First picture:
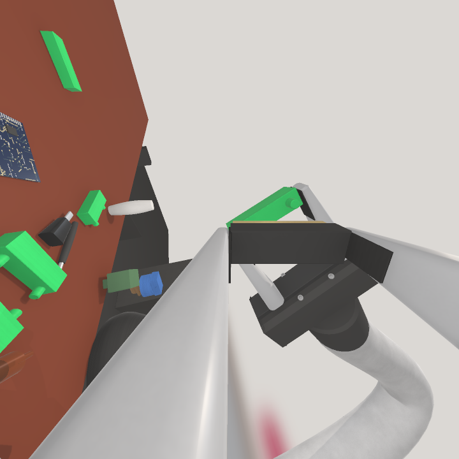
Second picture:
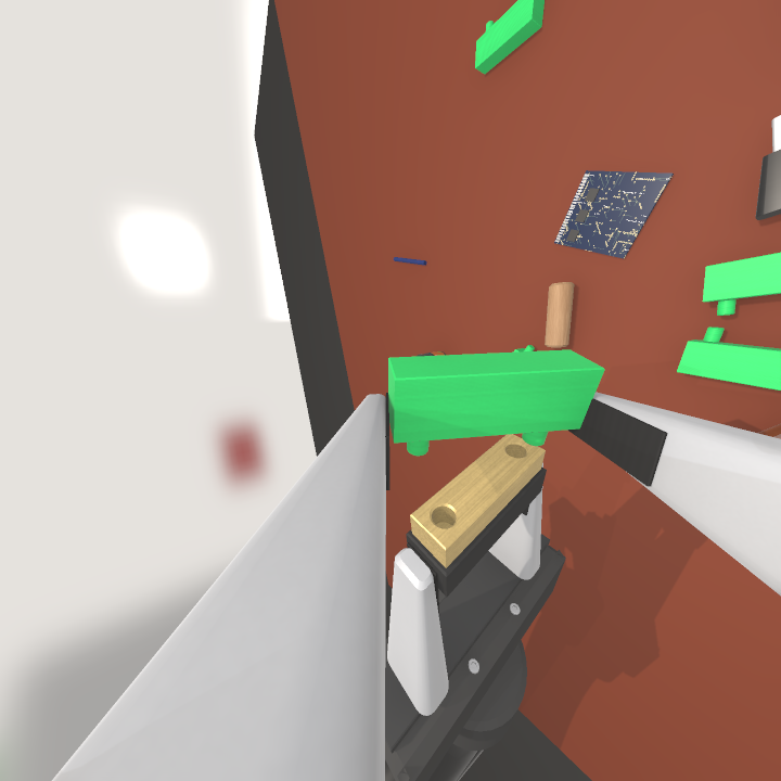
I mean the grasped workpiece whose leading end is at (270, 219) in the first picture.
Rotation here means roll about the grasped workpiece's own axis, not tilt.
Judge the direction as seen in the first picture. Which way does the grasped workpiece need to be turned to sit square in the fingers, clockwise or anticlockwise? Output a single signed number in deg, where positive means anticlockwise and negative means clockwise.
6.4
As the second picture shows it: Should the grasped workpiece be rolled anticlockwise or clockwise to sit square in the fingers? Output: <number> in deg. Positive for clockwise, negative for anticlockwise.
6.4
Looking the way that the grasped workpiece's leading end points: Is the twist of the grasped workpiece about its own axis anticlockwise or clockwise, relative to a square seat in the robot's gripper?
Anticlockwise
